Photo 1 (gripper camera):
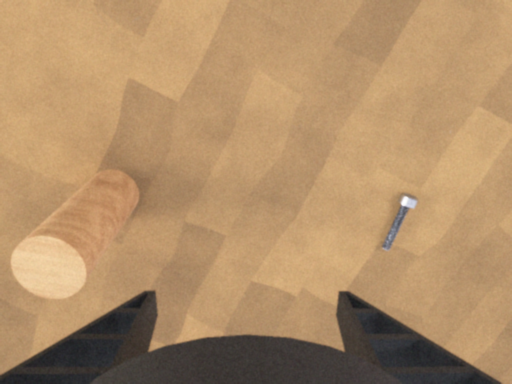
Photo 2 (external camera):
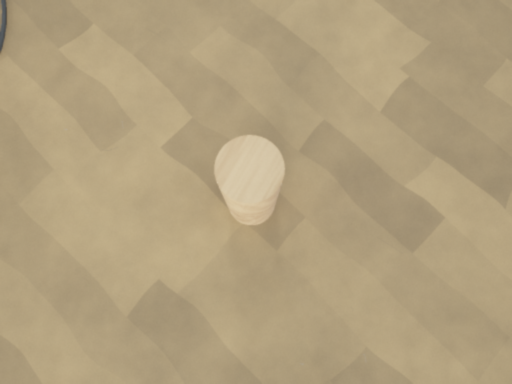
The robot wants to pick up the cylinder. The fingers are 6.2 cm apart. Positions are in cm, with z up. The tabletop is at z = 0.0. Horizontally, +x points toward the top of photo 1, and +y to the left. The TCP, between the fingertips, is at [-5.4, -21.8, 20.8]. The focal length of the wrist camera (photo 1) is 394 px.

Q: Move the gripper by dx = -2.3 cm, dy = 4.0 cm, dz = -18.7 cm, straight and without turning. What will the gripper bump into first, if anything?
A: The cylinder
